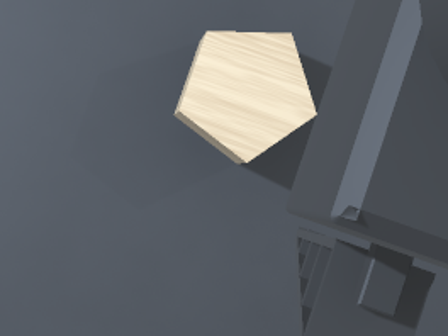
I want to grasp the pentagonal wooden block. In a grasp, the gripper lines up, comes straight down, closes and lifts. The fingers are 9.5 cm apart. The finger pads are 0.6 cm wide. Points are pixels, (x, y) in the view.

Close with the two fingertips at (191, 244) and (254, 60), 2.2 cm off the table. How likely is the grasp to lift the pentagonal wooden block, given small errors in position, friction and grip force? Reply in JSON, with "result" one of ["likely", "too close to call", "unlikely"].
{"result": "unlikely"}
